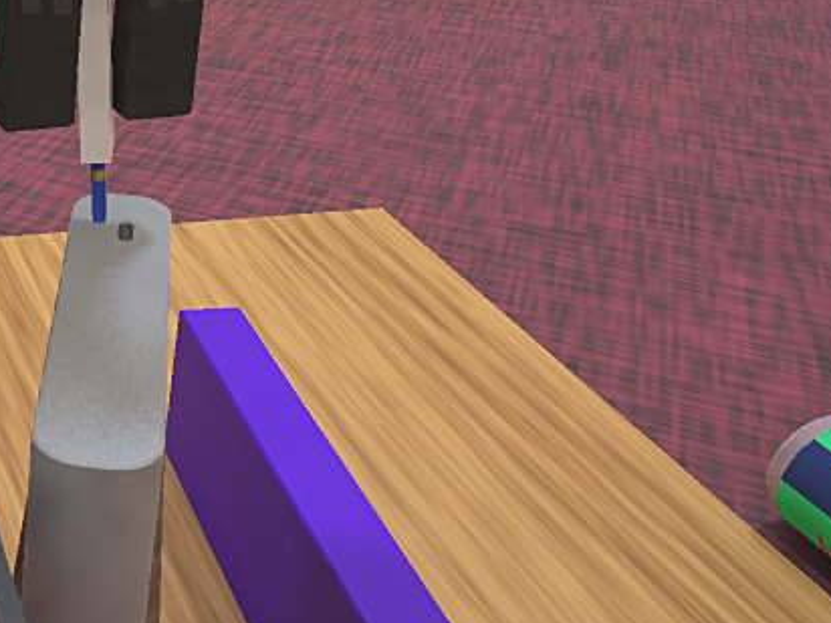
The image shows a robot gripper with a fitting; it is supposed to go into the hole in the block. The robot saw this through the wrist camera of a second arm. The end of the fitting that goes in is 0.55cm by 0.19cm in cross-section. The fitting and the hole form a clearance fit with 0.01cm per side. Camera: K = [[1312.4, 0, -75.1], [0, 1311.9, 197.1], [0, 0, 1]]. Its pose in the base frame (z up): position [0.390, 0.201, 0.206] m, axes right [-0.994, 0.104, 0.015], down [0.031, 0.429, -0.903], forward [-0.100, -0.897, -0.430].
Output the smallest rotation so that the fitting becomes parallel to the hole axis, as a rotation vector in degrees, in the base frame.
[-9, -4, 0]
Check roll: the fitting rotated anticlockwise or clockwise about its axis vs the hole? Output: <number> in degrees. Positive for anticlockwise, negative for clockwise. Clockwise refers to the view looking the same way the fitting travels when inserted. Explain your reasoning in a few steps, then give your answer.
Across its tip, its midline runs from (93, 217) to (106, 217)
Matched to the hole, that would run from (93, 217) to (106, 217)
So it's rolled about 0°
So: 0
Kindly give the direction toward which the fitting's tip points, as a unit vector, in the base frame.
[-0.06, 0.15, -0.99]
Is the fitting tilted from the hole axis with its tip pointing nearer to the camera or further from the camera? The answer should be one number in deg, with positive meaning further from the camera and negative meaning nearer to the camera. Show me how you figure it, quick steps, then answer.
Tip at (99, 217)
20 mm back along its center line: (96, 78)
If it were straight, that would be at (110, 84)
The difference has a component of 6.7 px further from the camera
At about 2.55 px/mm, that's 6.7 / 2.55 = 2.6 mm
Its back end leans asin(2.6 / 20) = 7° that way, so its tip points nearer to the camera
So: -7
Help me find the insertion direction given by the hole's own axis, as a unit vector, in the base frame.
[0.00, 0.00, -1.00]
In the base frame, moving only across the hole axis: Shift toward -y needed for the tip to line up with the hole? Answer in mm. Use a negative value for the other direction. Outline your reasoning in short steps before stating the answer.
Move to the right ≈ 3.8 mm, along [-0.96, 0.27, 0.00]
Move further from the camera ≈ -0.5 mm, along [-0.27, -0.96, 0.00]
y: 3.8 × 0.27 + -0.5 × -0.96 = 1.5 mm
So: -1.5
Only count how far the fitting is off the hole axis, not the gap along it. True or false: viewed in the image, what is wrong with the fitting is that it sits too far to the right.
False
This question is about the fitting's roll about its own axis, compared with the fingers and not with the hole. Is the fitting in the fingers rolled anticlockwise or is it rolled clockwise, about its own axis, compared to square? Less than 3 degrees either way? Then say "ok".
clockwise
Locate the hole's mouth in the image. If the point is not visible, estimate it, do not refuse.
(125, 231)
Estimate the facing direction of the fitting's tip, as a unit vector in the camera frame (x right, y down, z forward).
[0.06, 0.95, 0.29]
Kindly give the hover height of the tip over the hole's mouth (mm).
1.7
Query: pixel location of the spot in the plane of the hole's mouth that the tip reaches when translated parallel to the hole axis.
(99, 227)
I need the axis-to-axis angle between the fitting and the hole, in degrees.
10
